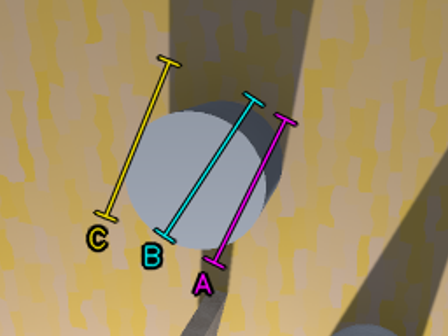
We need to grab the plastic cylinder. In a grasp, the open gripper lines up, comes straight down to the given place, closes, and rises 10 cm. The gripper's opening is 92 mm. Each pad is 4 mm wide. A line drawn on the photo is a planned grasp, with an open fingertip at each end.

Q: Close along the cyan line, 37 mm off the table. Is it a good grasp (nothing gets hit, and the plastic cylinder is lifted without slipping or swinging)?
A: Yes
